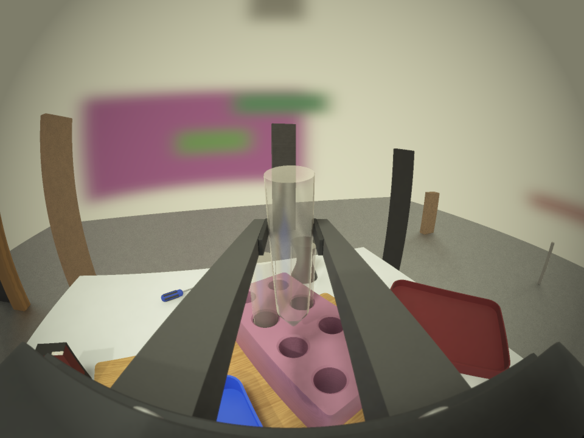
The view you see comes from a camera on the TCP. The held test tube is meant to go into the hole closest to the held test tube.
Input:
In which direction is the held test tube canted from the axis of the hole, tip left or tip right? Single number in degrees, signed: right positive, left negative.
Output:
1
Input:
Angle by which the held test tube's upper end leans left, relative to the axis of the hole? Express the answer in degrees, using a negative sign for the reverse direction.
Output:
1
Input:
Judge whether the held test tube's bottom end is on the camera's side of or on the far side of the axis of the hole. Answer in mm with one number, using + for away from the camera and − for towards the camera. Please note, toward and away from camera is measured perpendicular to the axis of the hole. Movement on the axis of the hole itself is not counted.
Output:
3
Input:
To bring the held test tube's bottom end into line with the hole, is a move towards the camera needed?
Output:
Yes
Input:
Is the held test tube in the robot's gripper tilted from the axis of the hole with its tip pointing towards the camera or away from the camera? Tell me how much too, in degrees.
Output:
Away, 15°
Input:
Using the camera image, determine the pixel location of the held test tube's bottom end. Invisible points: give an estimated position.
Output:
[293, 323]
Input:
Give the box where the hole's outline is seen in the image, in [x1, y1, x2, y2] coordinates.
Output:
[278, 335, 308, 356]
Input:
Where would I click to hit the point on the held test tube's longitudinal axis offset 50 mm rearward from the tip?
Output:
[292, 287]
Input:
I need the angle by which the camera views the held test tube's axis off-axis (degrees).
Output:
32°
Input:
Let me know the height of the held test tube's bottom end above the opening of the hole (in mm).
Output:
28 mm
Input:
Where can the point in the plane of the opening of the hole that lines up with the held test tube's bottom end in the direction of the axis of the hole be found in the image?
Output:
[293, 343]
